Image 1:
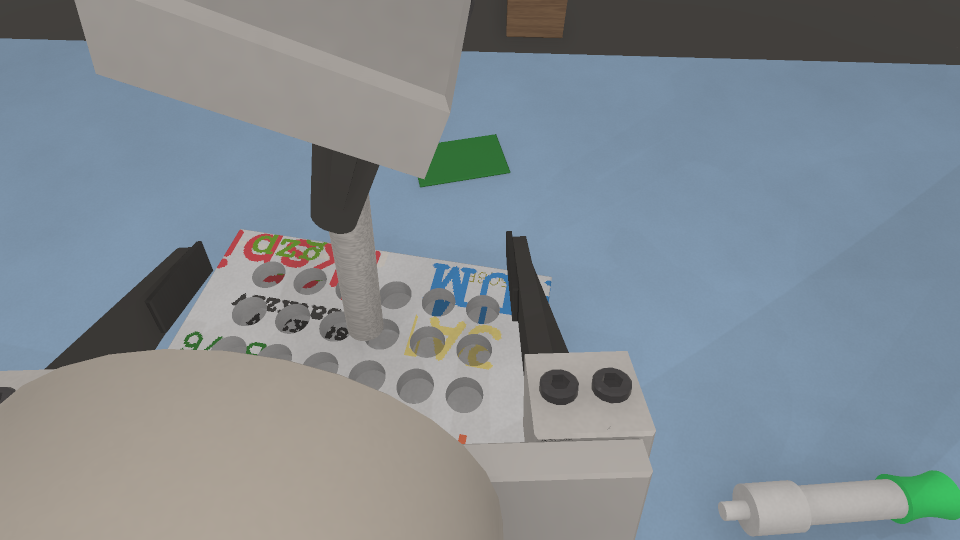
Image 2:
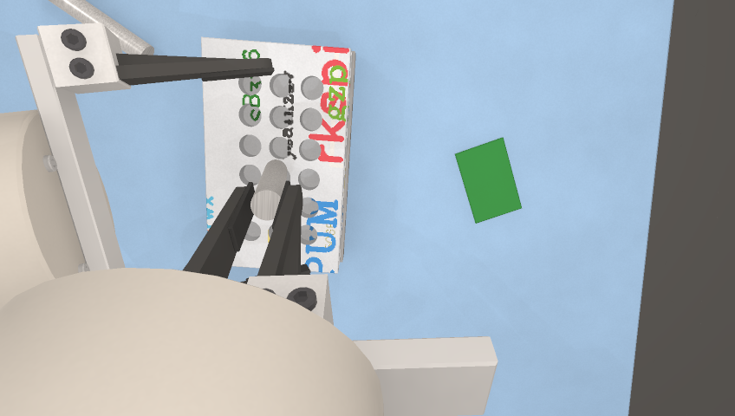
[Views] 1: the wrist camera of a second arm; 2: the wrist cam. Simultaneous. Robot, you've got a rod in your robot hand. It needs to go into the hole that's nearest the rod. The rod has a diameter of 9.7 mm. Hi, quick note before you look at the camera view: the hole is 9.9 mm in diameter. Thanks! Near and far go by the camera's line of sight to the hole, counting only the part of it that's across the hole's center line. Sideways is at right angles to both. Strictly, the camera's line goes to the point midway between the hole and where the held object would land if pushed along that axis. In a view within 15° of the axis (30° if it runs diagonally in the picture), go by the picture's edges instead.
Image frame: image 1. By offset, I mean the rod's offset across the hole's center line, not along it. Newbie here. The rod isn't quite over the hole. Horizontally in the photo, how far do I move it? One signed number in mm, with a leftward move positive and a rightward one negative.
-3.5 mm
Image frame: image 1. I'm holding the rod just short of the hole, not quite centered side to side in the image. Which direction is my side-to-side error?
Leftward.
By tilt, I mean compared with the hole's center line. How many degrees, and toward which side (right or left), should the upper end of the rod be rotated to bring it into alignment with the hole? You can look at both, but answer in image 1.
7° to the left
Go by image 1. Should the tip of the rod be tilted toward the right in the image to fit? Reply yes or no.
yes
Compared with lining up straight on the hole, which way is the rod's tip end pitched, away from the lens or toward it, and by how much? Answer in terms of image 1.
Toward the lens, 8°
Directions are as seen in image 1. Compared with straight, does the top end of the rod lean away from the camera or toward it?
away
